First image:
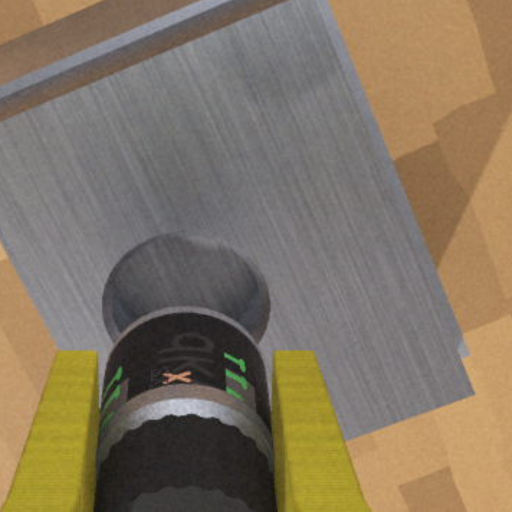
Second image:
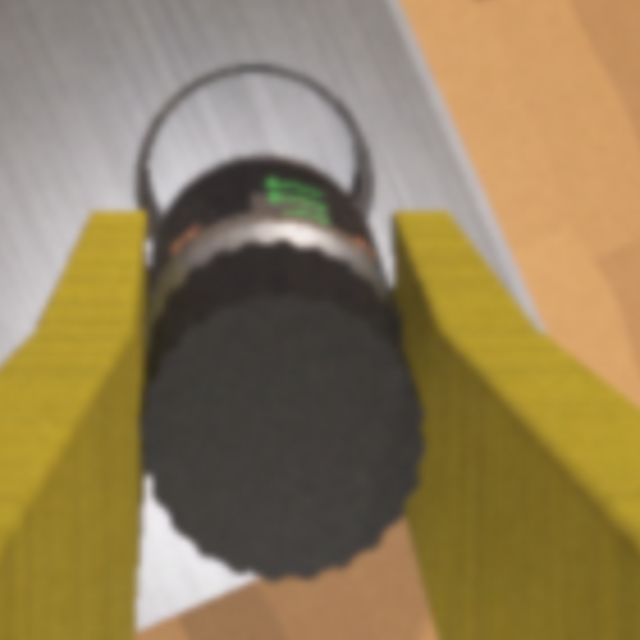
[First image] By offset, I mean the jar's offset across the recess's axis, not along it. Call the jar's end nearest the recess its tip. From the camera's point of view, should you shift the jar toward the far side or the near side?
The far side
